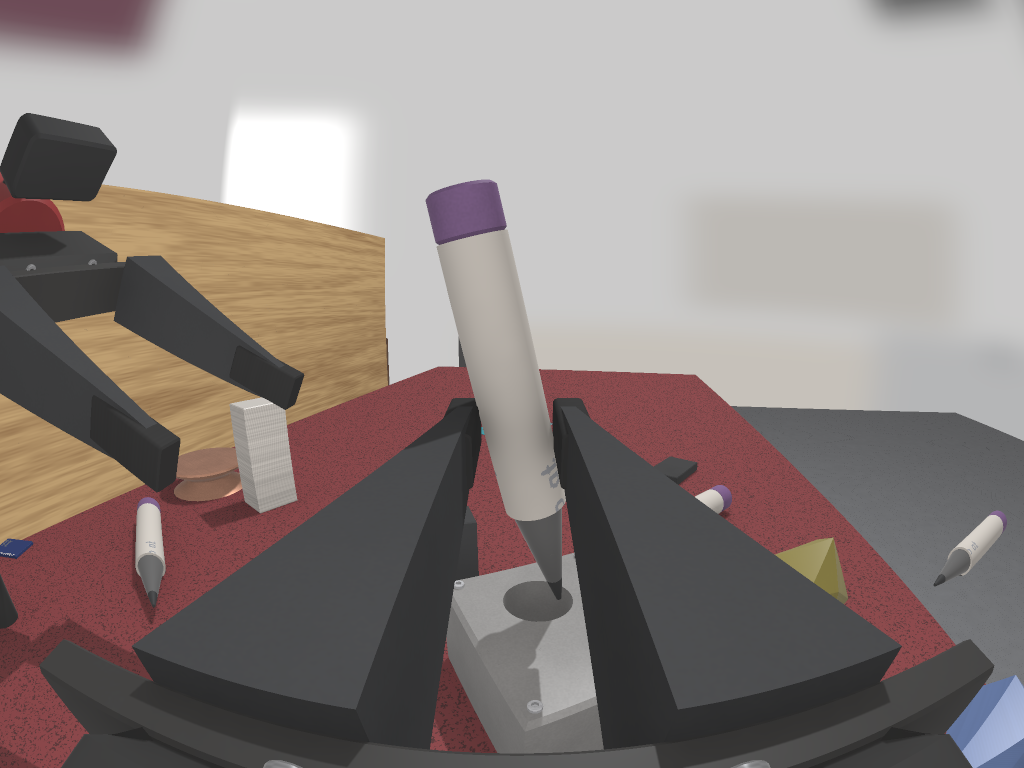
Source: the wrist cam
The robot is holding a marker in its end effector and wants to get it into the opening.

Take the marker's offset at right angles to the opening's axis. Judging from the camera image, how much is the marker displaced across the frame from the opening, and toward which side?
7.4 mm toward the right

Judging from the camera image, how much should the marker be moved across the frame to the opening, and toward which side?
7.4 mm toward the left

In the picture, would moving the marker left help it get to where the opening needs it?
Yes

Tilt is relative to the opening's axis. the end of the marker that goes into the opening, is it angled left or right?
right

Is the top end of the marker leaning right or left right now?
Left

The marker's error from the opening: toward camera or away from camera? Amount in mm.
Toward camera, 1.1 mm.

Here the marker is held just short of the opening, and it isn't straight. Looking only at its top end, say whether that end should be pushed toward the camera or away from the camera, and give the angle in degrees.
Away from the camera, 8°

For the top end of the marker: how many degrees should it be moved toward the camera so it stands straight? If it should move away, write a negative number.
-8°

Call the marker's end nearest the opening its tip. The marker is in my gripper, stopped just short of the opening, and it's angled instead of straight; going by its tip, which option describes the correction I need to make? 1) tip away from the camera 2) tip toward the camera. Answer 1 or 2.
2
